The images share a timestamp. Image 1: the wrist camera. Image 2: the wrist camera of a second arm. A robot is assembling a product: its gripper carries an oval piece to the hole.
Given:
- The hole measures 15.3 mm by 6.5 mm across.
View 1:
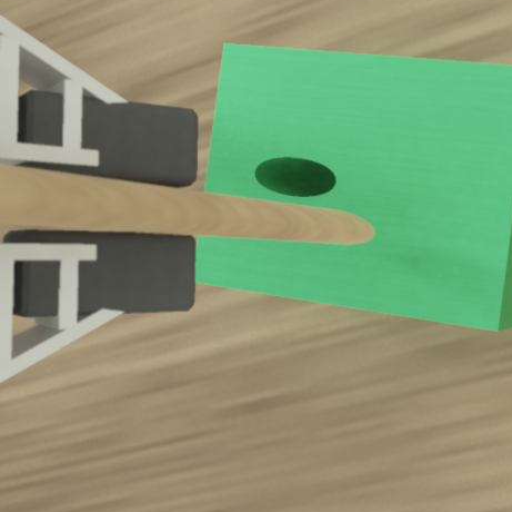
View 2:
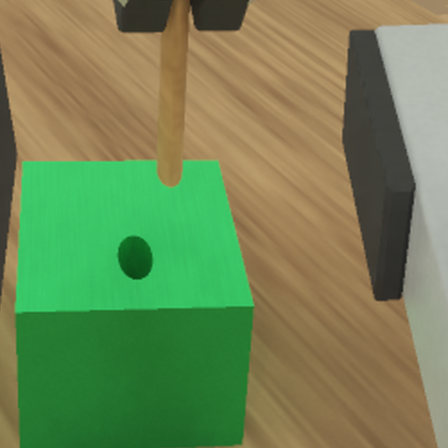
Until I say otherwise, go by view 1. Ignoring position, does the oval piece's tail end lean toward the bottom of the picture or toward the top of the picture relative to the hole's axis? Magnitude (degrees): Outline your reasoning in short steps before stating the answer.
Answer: Tip at [333, 226]
50 mm back along its center line: [75, 200]
If it were straight, that would be at [75, 200]
The difference has a component of 0.0 px toward the top of the picture
At about 10.7 px/mm, that's 0.0 / 10.7 = 0.0 mm
Its tail end leans asin(0.0 / 50) = 0° that way
Answer: 0°
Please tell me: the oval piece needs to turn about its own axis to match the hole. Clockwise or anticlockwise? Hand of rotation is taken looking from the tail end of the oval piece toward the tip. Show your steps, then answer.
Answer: Across its tip, its midline runs from [330, 242] to [335, 210]
Matched to the hole, that would run from [331, 242] to [335, 210]
So it's rolled about 2° clockwise
Answer: Anticlockwise
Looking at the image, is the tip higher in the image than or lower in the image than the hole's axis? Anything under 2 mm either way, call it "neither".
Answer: Lower
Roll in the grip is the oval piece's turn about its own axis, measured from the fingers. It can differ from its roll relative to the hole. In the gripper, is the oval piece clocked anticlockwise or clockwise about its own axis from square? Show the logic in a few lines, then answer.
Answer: Across its tip, its midline runs from [330, 242] to [335, 210]
Square in the fingers, that would run from [332, 242] to [333, 210]
So it's rolled about 9° clockwise
Answer: Clockwise
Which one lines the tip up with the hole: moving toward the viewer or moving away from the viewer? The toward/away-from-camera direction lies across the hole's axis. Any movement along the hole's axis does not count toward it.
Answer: Away
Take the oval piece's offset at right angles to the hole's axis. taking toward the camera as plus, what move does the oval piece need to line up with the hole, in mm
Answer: -14.1 mm
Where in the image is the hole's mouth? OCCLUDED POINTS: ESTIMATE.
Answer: [294, 176]
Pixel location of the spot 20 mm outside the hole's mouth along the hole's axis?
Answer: [221, 162]
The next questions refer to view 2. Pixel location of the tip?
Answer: [169, 169]
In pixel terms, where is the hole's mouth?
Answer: [135, 257]
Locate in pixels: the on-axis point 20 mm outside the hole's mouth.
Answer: [137, 161]
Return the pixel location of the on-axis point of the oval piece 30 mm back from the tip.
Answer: [175, 22]
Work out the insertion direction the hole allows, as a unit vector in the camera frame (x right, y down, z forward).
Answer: [-0.08, 0.87, 0.48]
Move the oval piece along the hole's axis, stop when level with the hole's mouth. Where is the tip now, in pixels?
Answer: [167, 218]
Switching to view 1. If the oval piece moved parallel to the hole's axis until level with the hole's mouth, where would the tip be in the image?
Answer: [365, 229]
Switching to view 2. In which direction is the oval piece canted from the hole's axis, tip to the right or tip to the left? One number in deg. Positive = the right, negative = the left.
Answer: 0
